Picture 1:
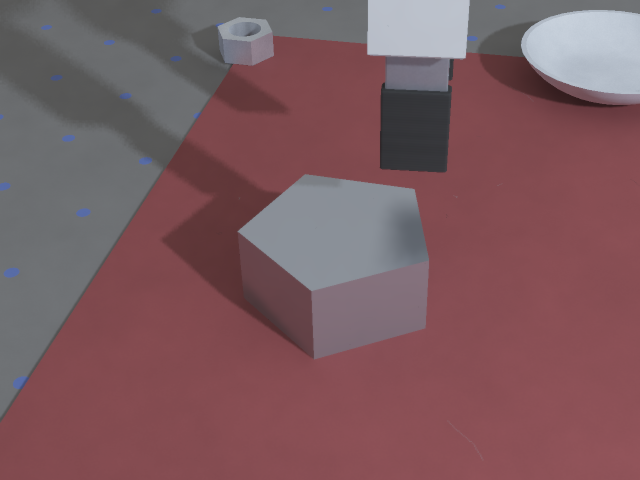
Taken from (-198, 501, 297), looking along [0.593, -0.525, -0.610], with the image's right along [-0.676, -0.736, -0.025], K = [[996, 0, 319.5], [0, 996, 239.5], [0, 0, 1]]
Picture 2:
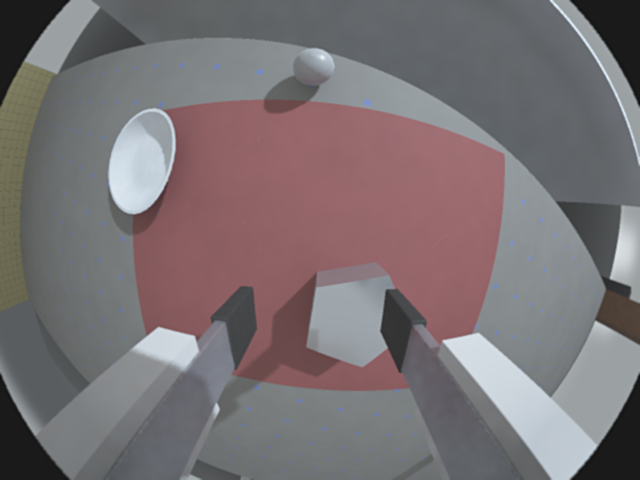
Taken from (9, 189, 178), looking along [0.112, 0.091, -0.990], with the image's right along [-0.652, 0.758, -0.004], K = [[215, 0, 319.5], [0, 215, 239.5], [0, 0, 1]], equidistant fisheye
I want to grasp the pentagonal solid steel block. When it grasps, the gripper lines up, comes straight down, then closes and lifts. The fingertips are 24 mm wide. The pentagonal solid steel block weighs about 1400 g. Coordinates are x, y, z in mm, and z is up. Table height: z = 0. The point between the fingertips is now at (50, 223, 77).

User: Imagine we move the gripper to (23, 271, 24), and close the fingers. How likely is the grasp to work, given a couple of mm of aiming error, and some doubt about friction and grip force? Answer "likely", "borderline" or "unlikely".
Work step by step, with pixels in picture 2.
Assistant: Open fingertips: (345, 292) and (425, 290)
Their height above the table: 24 mm
Way in: a finger hits the pentagonal solid steel block at (347, 283).
Answer: unlikely

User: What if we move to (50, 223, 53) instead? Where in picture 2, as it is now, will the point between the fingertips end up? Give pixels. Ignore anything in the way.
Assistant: (319, 294)

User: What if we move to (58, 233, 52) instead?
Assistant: (323, 312)

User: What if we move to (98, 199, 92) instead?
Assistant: (226, 354)

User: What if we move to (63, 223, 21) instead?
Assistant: (308, 290)

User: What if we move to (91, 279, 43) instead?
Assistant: (339, 365)

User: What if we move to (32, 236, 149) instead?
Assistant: (408, 422)

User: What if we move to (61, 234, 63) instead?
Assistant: (320, 324)

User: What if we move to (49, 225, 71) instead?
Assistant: (322, 308)
